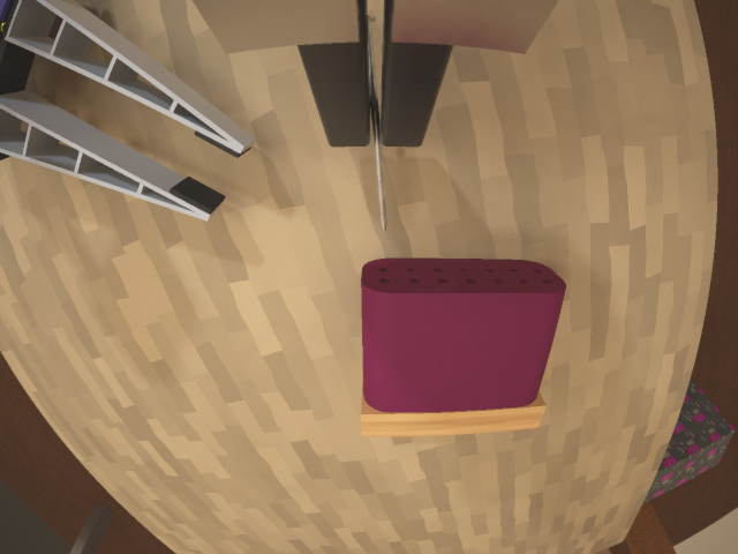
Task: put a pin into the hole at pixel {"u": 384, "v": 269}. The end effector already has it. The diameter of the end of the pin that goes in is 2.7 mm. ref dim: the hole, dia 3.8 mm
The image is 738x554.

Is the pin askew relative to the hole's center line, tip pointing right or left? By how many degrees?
5 degrees right
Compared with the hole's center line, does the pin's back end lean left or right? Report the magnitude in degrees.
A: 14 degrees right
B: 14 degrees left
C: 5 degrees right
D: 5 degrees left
D
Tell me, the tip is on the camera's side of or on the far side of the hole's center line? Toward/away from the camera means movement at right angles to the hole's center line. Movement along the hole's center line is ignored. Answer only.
Camera's side
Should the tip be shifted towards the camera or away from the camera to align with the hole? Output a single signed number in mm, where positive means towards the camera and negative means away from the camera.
-7.9
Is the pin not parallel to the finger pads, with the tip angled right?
Yes
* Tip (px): [384, 233]
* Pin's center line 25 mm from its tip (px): [379, 162]
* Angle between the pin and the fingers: 65 degrees
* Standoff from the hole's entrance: 17.1 mm
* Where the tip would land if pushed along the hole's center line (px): [384, 277]
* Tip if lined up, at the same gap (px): [384, 227]
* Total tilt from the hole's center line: 5 degrees
